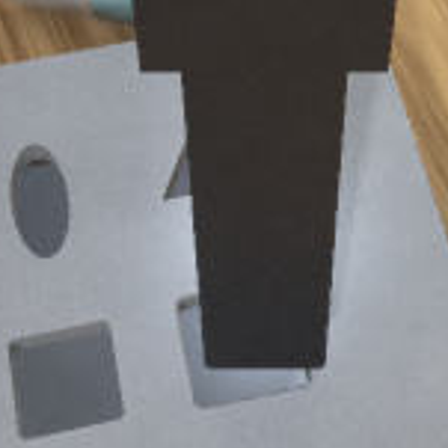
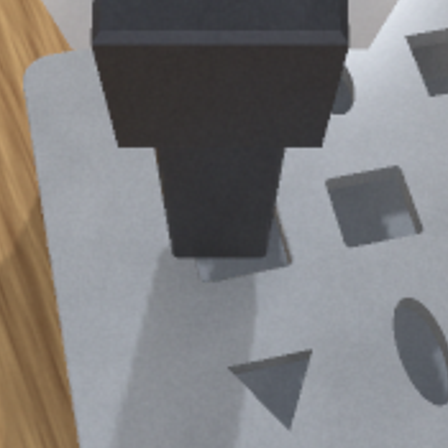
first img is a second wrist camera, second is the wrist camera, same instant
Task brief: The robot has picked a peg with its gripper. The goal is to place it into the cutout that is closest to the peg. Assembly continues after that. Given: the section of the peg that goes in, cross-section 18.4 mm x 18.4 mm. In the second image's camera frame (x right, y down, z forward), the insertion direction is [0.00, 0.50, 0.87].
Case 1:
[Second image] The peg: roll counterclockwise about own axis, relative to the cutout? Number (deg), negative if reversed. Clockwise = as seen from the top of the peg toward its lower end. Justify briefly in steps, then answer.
Across its lower end, its midline runs from (177, 214) to (261, 214)
Matched to the cutout, that would run from (178, 222) to (259, 205)
So it's rolled about 13° clockwise
Answer: -13
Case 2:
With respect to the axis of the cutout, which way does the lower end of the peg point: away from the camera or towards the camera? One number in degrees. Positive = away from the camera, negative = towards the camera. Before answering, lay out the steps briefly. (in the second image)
If it were straight, the peg would be seen about 28° from end-on
It's seen about 17° from end-on
Its top leans 28 - 17 = 11° towards the camera, so its lower end points away from the camera
Answer: 11
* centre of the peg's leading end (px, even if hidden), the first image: (264, 319)
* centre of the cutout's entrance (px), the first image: (242, 340)
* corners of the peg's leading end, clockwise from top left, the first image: (214, 275), (315, 275), (318, 366), (211, 366)
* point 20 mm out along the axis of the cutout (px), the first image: (240, 295)
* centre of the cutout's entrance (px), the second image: (237, 232)
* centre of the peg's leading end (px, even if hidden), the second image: (219, 214)
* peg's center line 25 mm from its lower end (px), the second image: (219, 171)
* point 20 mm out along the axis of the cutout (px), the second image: (238, 183)
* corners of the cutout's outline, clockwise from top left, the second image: (183, 202), (270, 185), (293, 264), (202, 282)
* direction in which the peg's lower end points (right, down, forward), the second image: [0.00, 0.32, 0.95]
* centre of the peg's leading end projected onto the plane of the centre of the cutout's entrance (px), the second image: (219, 234)
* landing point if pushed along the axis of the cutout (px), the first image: (264, 338)
